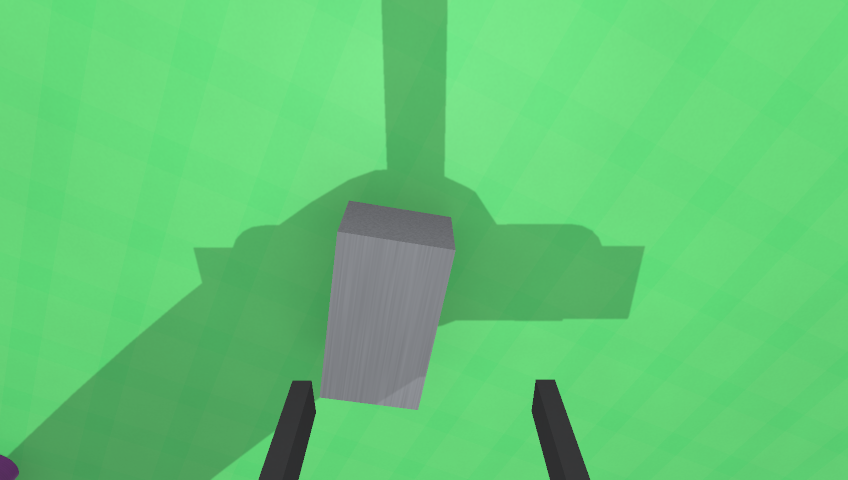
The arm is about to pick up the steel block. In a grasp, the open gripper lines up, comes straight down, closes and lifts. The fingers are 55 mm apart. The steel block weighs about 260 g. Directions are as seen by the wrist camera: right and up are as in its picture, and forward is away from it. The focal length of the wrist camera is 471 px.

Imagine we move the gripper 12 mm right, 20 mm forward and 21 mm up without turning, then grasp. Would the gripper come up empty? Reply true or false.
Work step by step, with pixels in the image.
Open fingertips: [370, 299] and [557, 298]
Their height above the table: 8 mm
Way in: a finger hits the steel block at [352, 312].
Answer: true

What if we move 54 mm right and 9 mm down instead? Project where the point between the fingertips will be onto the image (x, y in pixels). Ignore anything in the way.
[637, 429]

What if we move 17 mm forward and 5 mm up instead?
[423, 355]
